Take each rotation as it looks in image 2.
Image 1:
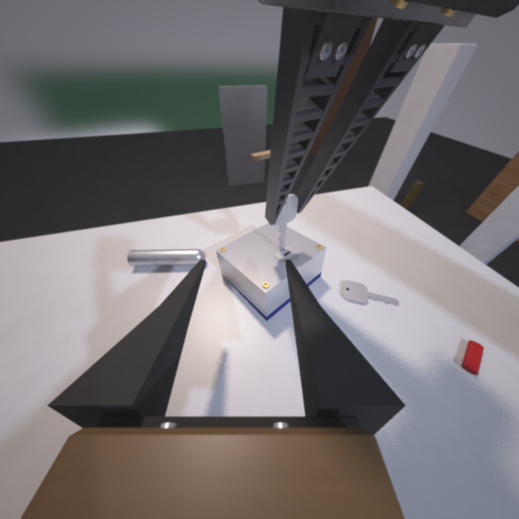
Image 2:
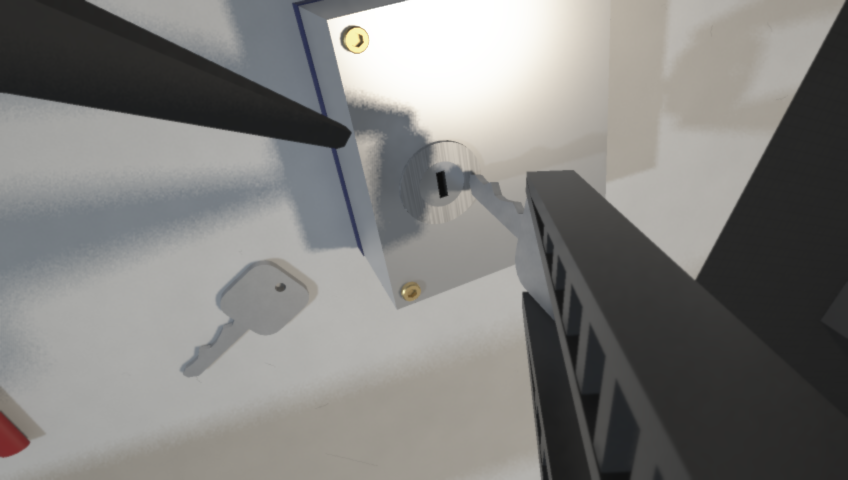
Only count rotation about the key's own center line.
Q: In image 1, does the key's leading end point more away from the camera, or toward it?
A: Away
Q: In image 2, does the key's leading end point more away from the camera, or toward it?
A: Away
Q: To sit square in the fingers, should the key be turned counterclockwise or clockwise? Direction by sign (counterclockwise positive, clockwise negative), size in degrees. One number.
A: 9.9
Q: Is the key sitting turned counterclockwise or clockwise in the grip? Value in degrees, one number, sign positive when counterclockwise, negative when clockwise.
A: -9.9
